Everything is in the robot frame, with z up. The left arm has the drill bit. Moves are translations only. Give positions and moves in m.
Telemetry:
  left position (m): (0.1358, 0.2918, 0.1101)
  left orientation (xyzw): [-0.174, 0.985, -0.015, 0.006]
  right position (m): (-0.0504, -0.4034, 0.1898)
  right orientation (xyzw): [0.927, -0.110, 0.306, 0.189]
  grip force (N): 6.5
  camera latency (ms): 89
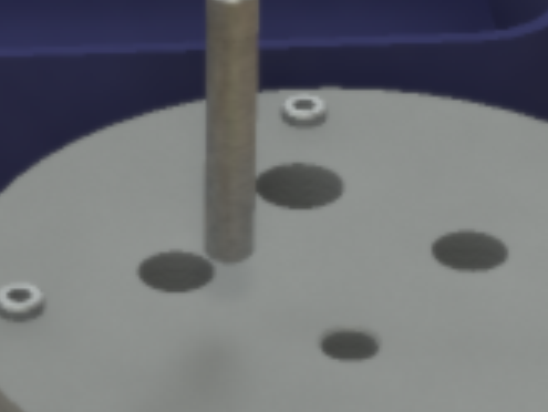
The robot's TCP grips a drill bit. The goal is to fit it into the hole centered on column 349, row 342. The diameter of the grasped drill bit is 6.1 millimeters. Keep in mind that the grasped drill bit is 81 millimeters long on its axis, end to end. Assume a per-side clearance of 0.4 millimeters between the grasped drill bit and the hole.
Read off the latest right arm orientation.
[0.927, -0.110, 0.306, 0.189]
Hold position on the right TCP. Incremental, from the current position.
(0.0000, 0.0000, 0.0000)
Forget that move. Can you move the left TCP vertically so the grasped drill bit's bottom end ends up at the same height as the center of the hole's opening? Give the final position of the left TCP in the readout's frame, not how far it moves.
(0.1358, 0.2918, 0.1008)
